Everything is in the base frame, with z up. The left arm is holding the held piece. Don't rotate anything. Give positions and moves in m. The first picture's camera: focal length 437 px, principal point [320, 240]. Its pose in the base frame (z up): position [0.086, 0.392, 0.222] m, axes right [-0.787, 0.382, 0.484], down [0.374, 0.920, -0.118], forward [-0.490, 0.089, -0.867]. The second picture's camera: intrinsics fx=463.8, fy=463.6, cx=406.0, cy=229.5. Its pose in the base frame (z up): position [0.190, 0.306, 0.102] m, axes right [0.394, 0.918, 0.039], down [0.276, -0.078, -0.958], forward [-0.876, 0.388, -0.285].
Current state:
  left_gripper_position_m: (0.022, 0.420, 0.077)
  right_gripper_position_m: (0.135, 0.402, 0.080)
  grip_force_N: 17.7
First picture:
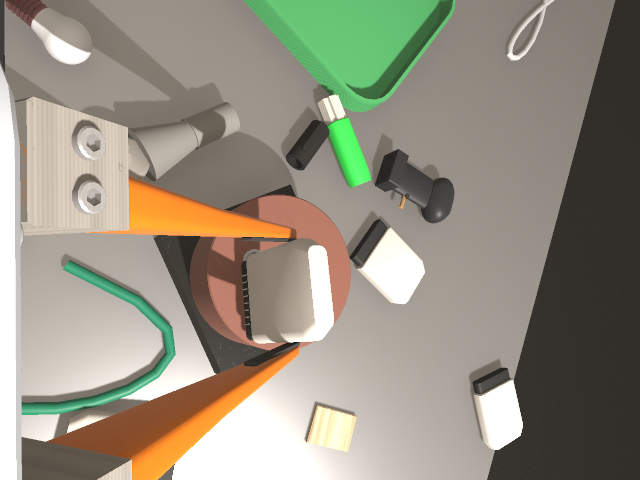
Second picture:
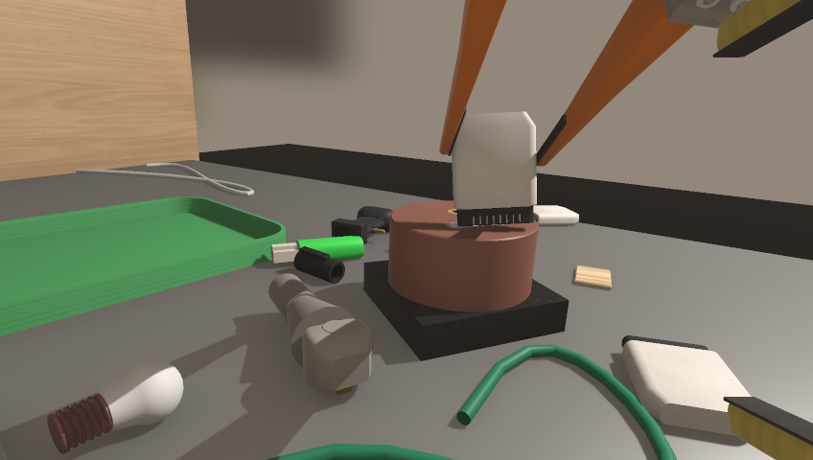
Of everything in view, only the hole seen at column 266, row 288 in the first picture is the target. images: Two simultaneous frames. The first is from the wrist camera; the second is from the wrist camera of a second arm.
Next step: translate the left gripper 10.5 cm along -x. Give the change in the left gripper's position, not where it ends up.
(-0.105, 0.000, 0.000)
